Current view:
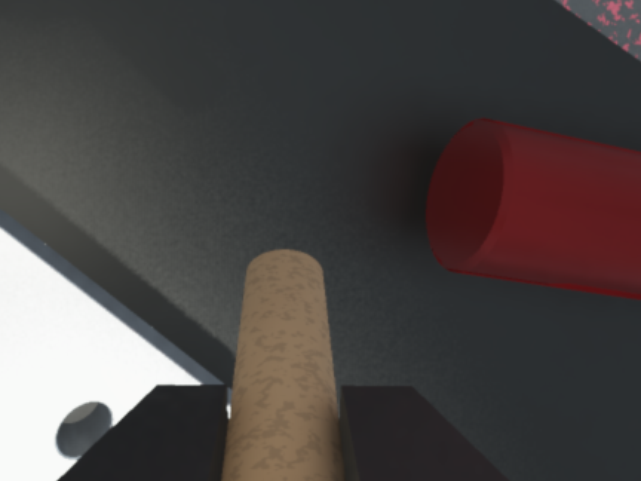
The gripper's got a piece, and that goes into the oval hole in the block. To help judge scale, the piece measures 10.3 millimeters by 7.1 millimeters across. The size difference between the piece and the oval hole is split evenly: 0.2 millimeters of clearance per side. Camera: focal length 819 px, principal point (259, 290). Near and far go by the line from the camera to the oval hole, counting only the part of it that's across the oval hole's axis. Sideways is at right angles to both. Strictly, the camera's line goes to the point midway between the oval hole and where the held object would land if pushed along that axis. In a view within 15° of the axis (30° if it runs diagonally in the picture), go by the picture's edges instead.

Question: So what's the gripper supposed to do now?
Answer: Swing the piece's tail end 20.3° right, pivoting on its tip. Roll it 46.0° counterclockwise, as seen from its tail end. Shift the piece 37.0 mm left and 14.6 mm farther from the camera. Then push it straight in.

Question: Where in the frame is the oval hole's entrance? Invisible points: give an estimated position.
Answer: (84, 430)

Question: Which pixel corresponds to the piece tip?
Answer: (284, 274)

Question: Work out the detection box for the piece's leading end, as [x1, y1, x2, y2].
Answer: [246, 249, 322, 298]

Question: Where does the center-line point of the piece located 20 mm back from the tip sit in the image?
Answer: (284, 341)

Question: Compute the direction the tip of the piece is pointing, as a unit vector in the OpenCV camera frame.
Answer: [0.03, -0.39, 0.92]

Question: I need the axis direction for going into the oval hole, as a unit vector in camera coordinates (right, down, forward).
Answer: [-0.28, -0.22, 0.94]

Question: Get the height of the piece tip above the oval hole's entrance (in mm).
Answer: 27.0

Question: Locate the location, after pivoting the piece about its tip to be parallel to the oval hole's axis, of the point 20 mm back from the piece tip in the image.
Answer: (339, 310)

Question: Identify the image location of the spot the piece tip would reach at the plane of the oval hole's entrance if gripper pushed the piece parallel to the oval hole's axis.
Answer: (234, 242)
